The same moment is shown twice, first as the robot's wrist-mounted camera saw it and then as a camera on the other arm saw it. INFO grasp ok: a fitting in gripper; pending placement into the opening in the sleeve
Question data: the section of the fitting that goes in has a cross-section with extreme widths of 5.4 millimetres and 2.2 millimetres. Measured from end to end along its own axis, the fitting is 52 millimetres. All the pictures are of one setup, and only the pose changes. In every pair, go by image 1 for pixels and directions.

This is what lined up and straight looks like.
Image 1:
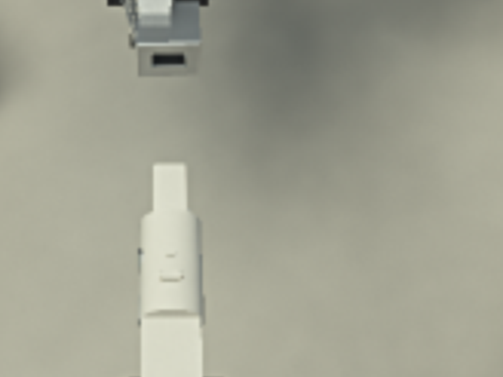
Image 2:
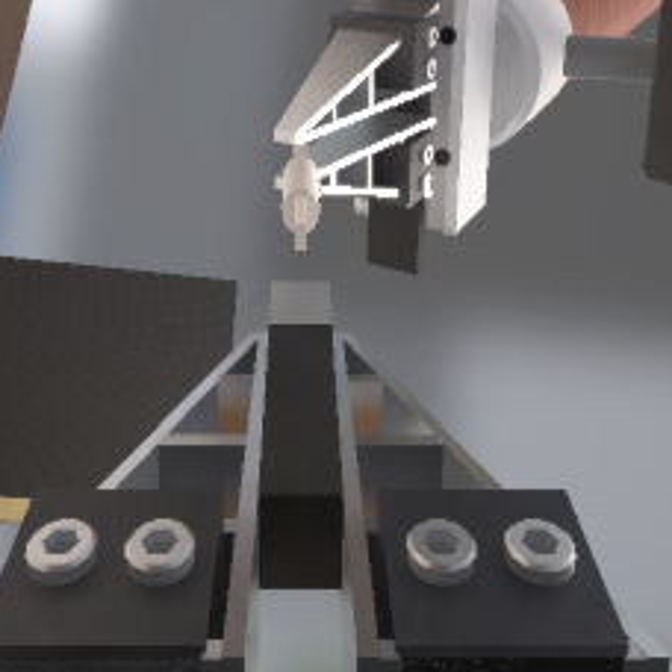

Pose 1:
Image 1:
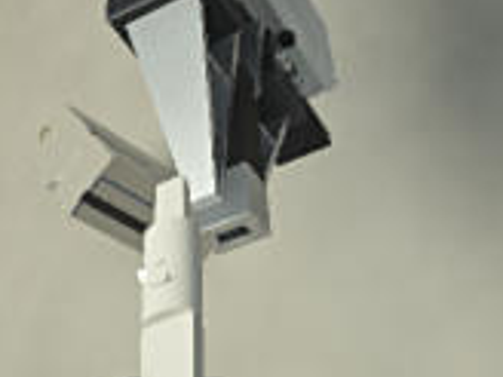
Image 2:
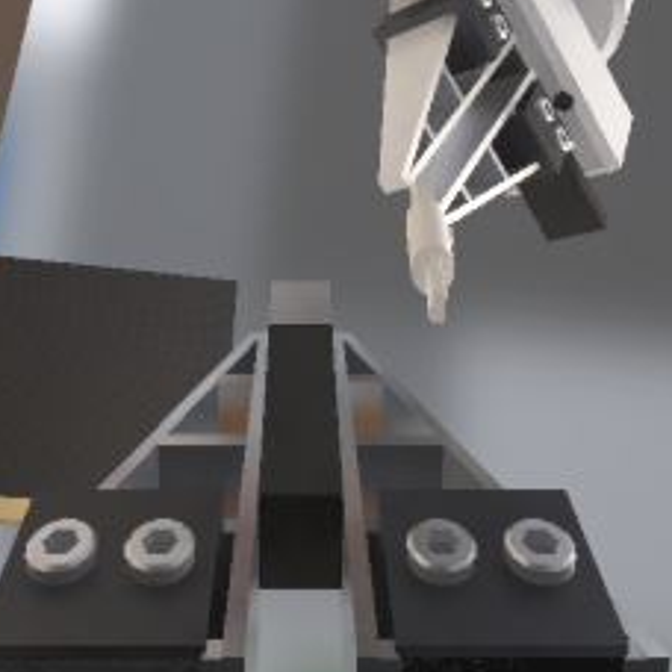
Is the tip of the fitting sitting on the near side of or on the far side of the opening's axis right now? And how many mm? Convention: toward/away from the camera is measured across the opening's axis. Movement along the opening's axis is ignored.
18 mm to the near side
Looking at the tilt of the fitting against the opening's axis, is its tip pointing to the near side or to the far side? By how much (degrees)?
5° to the far side

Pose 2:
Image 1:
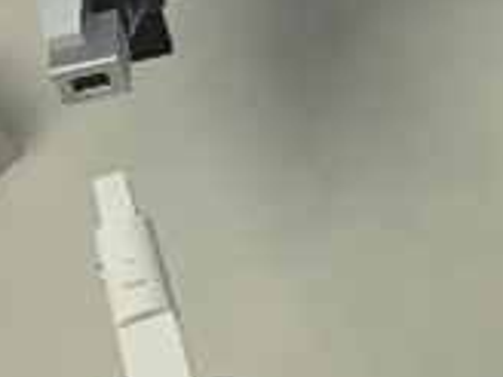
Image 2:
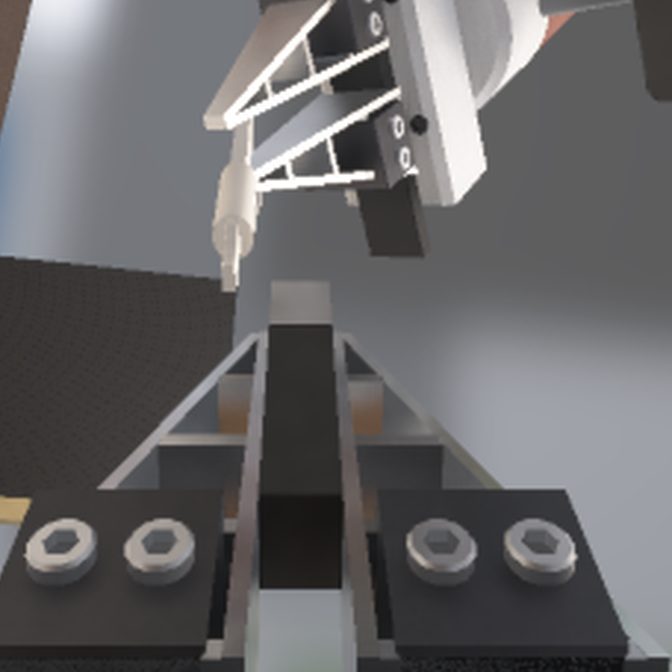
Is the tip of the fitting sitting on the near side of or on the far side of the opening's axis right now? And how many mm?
11 mm to the far side
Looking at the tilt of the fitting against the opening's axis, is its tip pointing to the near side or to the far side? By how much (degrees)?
2° to the far side
